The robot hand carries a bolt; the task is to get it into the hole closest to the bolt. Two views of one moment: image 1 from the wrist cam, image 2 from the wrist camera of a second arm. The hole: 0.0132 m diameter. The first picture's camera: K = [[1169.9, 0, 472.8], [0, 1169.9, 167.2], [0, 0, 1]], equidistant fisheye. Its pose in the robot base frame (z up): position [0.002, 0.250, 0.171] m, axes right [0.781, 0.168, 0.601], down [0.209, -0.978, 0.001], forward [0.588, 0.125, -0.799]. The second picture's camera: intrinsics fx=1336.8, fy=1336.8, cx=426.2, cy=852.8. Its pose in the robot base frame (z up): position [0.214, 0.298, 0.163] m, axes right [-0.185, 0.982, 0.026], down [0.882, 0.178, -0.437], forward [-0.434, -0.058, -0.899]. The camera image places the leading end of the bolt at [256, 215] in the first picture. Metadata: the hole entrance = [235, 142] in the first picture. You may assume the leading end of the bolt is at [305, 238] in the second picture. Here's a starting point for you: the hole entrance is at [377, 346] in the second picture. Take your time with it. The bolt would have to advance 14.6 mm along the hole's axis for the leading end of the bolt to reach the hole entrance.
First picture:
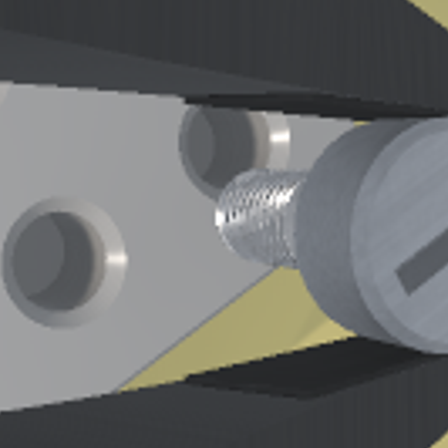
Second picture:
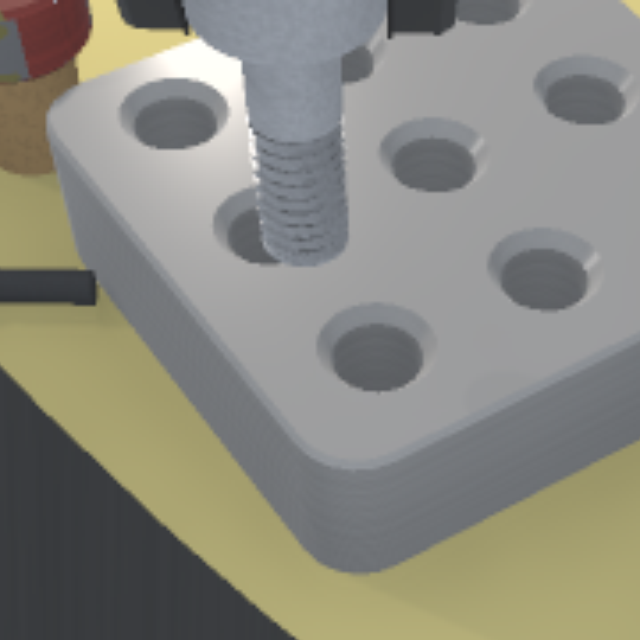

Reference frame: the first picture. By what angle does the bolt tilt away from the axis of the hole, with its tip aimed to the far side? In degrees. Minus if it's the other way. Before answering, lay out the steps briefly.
If it were straight, the bolt would be seen about 26° from end-on
It's seen about 27° from end-on
Its back end leans 27 - 26 = 1° to the far side, so its tip points to the near side
So: -1
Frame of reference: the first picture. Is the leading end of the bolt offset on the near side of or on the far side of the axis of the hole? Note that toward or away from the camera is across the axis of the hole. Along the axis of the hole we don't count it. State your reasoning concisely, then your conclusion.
The first picture: tip at [256, 215], hole at [235, 142]
The second picture: tip at [305, 238], hole at [377, 346]
Let g be the gap along the axis, d the offset away from the first picture's camera, and s the offset downward in the first picture
s ≈ 9.5 mm
In the first picture it looks 2.2 mm out along the axis: 0.43 g + 0.9 d - 0.06 s = 2.2
In the second picture it looks 13.4 mm out along the axis: 0.73 g - 0.69 d + 0.01 s = 13.4
Solving: g = 14.6 mm, d = -3.9 mm
So: near side
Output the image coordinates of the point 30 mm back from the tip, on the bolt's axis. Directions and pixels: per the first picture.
[384, 228]
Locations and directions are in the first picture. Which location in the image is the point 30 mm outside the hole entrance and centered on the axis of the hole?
[346, 138]
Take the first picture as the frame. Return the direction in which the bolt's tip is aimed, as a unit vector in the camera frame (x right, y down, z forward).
[-0.60, -0.01, 0.80]
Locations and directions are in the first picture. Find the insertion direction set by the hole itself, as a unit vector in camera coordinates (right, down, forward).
[-0.60, 0.00, 0.80]
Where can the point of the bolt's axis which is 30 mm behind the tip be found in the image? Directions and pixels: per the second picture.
[287, 12]
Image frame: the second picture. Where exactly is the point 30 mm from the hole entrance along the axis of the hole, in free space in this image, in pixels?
[375, 154]
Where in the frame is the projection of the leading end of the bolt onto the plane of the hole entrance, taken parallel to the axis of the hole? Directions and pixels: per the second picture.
[311, 325]
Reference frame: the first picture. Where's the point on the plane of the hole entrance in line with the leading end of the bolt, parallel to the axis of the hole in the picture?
[209, 211]
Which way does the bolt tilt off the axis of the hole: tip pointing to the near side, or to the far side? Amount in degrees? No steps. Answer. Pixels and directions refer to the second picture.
0°
